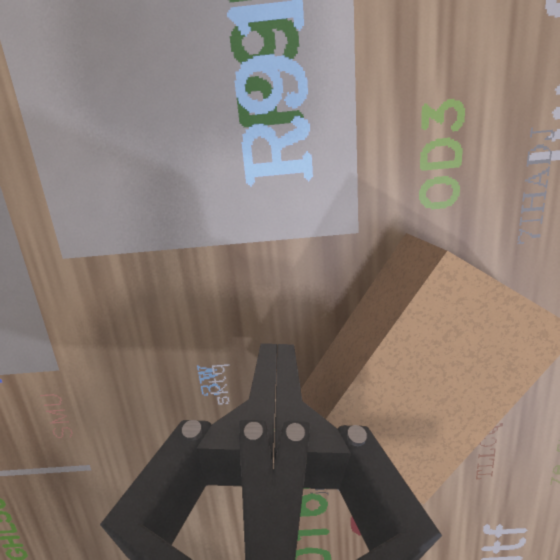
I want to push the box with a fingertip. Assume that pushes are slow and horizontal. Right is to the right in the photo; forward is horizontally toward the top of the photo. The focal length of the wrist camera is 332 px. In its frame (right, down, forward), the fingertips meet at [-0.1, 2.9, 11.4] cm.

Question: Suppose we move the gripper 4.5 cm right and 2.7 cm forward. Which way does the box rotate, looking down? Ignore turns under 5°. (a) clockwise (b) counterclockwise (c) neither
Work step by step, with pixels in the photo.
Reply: The push goes from [276, 364] to [417, 289].
In the photo, it goes mostly right.
The center of mass is at [415, 366]. Projected to the push's height, it's at [419, 372].
The push's line passes above the center of mass.
Pushing right, above the center of mass, turns it clockwise.
Answer: a

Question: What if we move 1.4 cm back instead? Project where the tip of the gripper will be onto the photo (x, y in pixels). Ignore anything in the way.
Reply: [276, 399]
